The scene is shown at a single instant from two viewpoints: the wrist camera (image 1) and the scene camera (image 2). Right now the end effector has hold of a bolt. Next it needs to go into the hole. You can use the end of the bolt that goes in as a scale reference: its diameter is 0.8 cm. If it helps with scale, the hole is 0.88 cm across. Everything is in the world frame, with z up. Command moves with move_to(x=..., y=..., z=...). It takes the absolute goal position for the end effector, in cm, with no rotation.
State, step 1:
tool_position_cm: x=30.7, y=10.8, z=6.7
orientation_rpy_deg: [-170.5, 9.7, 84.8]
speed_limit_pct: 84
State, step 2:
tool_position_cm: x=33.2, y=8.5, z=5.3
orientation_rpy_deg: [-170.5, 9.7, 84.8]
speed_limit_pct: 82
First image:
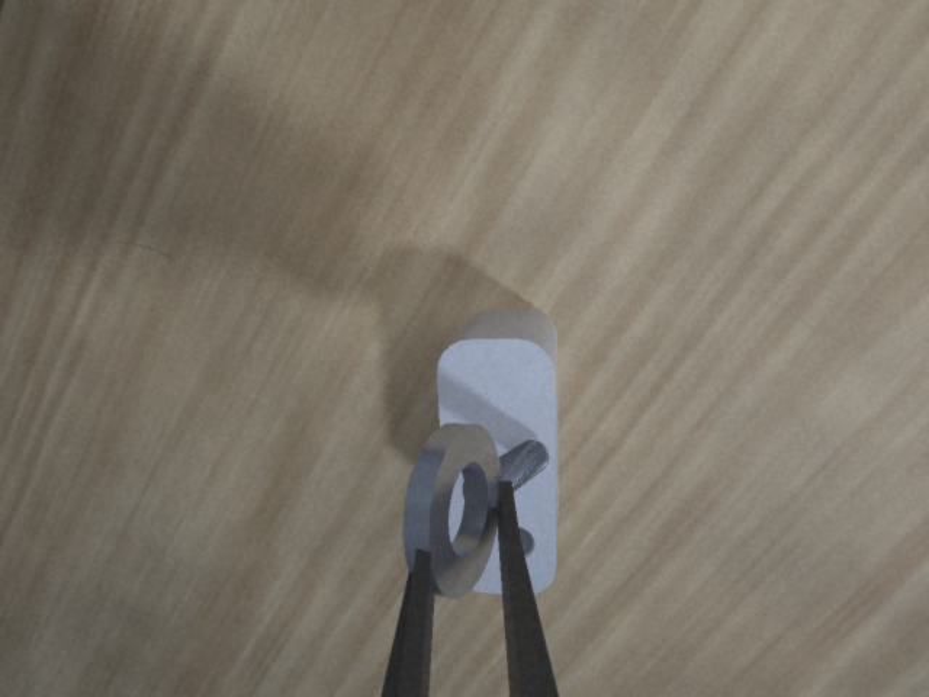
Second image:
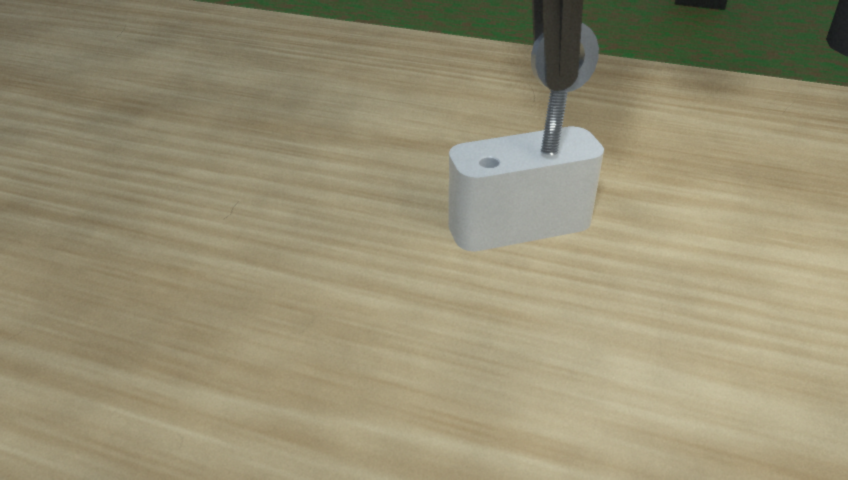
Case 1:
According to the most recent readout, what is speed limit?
82%
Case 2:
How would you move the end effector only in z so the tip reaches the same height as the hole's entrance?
move_to(x=33.2, y=8.5, z=5.0)
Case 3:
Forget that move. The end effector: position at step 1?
x=30.7, y=10.8, z=6.7
